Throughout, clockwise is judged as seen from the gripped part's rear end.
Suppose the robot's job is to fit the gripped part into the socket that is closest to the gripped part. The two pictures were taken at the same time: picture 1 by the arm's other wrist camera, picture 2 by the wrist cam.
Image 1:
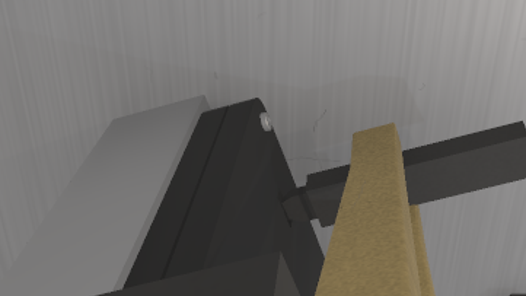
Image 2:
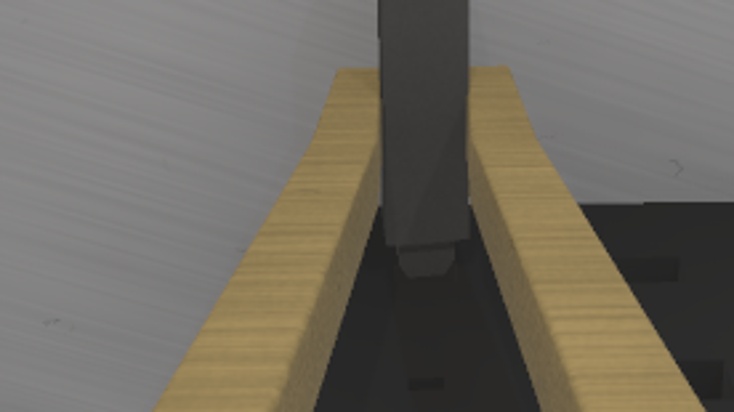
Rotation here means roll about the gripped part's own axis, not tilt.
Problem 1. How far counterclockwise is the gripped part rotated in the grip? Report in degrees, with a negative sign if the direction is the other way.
7
